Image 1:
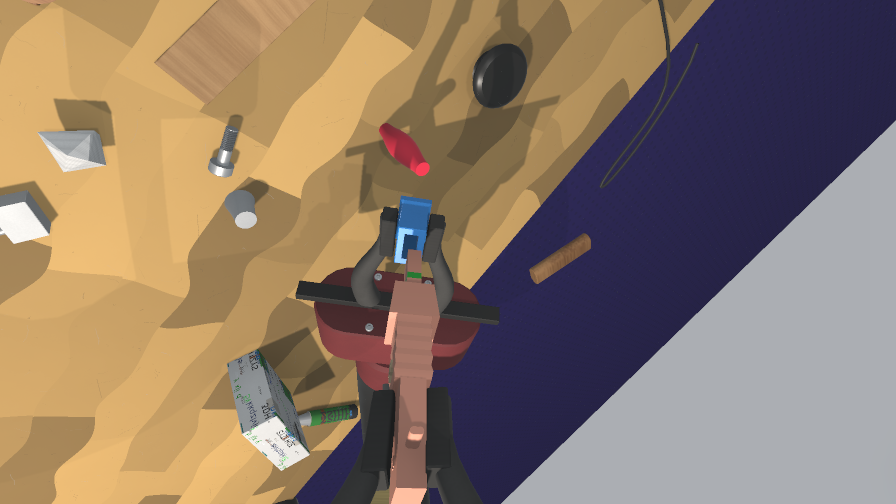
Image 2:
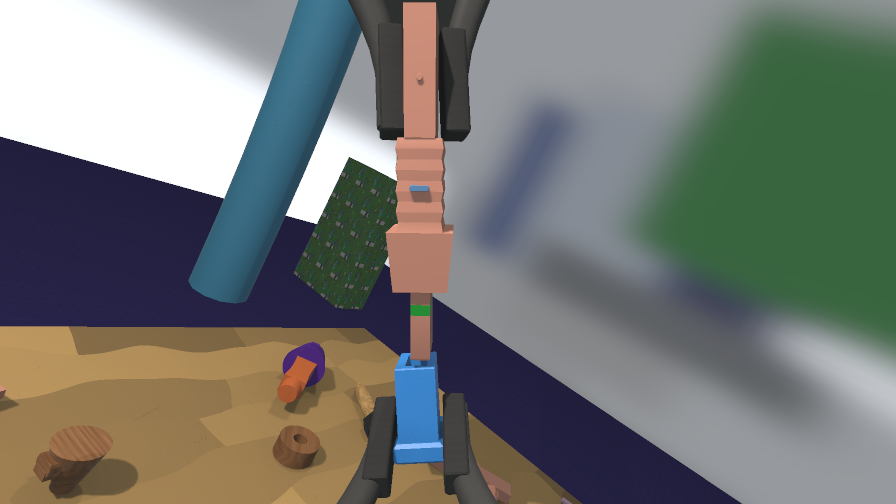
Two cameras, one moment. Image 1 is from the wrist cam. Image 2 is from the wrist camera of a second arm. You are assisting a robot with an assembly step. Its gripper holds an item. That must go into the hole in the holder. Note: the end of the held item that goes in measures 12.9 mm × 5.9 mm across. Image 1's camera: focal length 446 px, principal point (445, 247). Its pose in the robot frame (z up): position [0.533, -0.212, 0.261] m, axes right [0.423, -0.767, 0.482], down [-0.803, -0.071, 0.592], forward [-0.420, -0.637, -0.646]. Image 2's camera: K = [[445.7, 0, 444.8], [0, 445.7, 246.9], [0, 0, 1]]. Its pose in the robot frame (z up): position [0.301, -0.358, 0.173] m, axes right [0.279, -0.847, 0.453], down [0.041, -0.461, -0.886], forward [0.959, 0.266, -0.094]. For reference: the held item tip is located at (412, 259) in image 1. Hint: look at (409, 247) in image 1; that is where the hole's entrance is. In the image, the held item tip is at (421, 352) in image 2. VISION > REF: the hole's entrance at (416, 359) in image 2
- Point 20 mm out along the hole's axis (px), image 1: (406, 273)
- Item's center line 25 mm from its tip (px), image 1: (411, 301)
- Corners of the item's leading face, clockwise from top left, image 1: (408, 249), (421, 250), (416, 270), (404, 268)
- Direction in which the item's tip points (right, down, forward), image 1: [-0.04, -0.67, 0.74]
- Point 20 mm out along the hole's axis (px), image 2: (413, 299)
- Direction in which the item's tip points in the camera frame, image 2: [-0.01, 0.98, 0.18]
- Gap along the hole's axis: 3.5 mm
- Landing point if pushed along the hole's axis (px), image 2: (422, 363)
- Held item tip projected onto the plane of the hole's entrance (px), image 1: (413, 255)
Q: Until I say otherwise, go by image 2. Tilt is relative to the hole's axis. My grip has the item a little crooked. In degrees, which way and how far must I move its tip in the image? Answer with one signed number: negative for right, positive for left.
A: -3°
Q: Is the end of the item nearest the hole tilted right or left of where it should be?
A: left
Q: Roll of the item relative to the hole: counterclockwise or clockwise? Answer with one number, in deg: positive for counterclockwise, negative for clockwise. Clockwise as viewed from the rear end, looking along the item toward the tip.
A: -1
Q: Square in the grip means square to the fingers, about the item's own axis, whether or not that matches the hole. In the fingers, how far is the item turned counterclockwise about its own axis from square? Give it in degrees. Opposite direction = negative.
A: -13
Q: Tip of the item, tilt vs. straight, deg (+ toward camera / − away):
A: -9°
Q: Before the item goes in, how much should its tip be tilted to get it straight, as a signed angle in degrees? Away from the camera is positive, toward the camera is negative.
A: -9°
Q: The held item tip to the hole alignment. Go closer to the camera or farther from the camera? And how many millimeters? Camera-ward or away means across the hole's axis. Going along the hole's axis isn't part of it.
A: 4.3 mm farther
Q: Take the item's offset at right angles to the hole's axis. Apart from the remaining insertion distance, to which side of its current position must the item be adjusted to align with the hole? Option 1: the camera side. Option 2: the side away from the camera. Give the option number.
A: 2
